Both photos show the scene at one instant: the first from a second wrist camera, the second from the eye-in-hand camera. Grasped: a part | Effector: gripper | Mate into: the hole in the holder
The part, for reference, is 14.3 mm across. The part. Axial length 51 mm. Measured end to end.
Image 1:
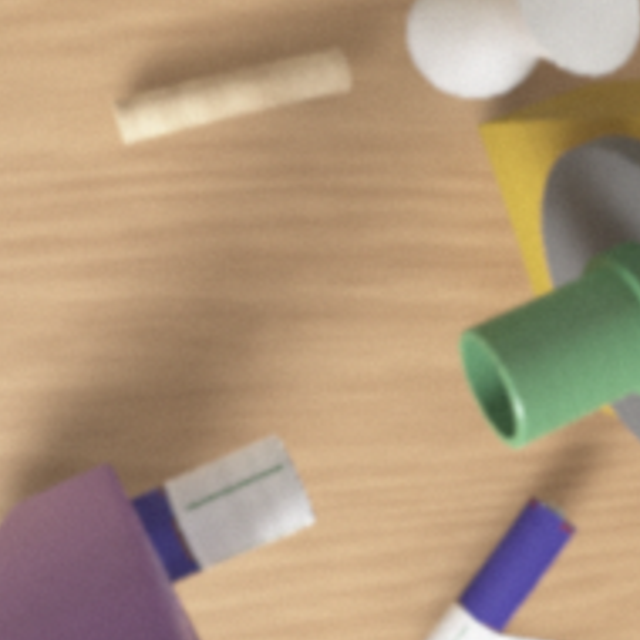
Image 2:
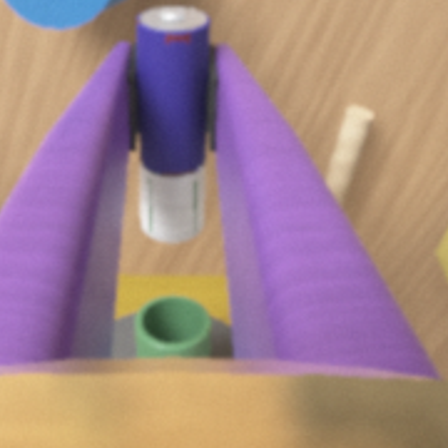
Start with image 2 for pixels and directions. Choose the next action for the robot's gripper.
It's lined up and straight, so slide it straight in.
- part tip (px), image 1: x=296, y=477
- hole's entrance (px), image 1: x=489, y=389
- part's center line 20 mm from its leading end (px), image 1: x=172, y=532
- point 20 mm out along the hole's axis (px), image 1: x=372, y=443
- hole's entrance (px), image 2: x=173, y=320
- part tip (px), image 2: x=172, y=223
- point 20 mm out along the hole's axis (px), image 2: x=172, y=264
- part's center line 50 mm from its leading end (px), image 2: x=173, y=17
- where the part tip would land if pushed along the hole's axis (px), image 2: x=172, y=319
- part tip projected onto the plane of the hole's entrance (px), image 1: x=487, y=389
